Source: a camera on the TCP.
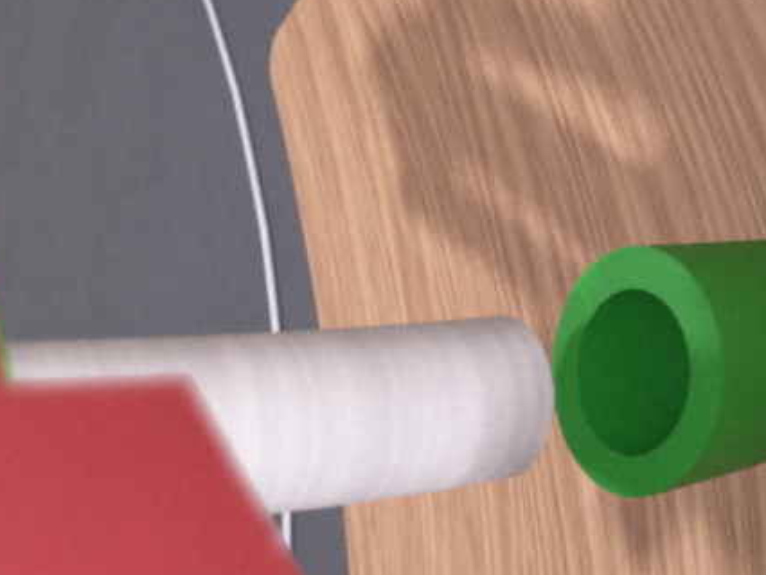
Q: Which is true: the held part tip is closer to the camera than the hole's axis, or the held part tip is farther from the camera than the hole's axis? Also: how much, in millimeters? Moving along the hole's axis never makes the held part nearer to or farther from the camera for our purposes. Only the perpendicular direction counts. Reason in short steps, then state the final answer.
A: Tip at (515, 395), hole at (630, 372)
Gap along the axis ≈ 11.9 mm
Pushed straight in, it lands at (584, 386)
Its miss has a component of 47.1 px farther from the camera
Scale that way ≈ 5.71 px/mm
Offset = 47.1 / 5.71 = 8.2 mm
Final answer: Farther, 8.2 mm

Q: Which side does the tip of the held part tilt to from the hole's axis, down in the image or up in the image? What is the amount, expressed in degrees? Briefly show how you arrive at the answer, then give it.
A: Tip at (515, 395)
30 mm back along its center line: (292, 421)
If it were straight, that would be at (297, 417)
The difference has a component of 3.8 px down in the image
At about 9.72 px/mm, that's 3.8 / 9.72 = 0.4 mm
Its tail end leans asin(0.4 / 30) = 1° that way, so its tip points up in the image
Final answer: Up, 1°

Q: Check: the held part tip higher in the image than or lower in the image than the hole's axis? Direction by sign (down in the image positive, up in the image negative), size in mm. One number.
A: 0.8

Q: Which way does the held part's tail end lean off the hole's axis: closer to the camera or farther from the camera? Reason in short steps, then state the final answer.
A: Tip at (515, 395)
30 mm back along its center line: (292, 421)
If it were straight, that would be at (297, 417)
The difference has a component of 4.3 px farther from the camera
At about 4.45 px/mm, that's 4.3 / 4.45 = 1.0 mm
Its tail end leans asin(1.0 / 30) = 2° that way, so its tip points closer to the camera
Final answer: Farther

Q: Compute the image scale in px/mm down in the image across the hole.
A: 8.8

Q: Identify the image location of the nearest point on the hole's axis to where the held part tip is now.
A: (561, 382)

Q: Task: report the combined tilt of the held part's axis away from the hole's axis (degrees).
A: 2°
